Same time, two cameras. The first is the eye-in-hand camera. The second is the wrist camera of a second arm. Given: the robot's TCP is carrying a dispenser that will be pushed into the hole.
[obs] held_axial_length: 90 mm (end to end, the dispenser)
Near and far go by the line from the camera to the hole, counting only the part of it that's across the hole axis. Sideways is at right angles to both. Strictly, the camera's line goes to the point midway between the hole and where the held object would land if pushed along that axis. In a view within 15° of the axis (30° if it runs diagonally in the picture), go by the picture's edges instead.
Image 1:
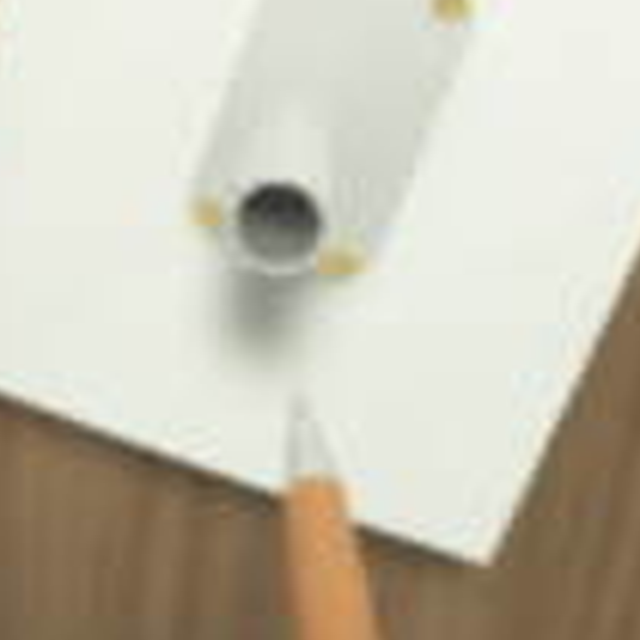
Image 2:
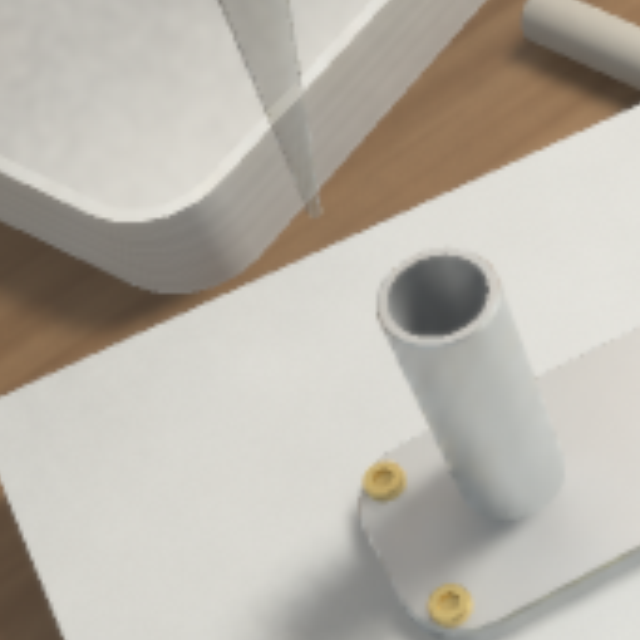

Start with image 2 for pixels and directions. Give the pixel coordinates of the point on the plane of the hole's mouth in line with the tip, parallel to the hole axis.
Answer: (393, 374)
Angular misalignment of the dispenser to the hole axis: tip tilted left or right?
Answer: left
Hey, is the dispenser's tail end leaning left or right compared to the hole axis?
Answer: right
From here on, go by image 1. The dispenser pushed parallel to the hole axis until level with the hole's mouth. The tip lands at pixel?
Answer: (306, 301)
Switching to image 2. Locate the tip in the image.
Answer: (314, 212)
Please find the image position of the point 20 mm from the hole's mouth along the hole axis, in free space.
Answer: (393, 189)
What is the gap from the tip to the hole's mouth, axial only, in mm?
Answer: 30 mm
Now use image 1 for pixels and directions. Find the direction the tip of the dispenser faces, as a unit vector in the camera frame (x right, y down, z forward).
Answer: [-0.13, -0.23, 0.97]
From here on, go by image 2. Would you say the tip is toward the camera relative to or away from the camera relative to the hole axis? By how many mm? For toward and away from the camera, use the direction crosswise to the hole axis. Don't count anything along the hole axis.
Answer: toward, 8 mm
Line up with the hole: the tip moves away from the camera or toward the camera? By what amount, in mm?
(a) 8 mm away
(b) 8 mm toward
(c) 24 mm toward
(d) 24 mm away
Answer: a
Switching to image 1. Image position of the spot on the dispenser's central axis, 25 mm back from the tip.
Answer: (309, 468)
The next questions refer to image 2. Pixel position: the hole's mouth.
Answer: (437, 295)
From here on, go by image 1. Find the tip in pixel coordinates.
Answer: (297, 389)
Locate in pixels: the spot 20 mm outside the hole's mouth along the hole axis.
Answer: (268, 273)
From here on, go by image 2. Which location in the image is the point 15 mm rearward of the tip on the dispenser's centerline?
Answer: (286, 114)
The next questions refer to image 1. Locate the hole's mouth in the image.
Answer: (277, 224)
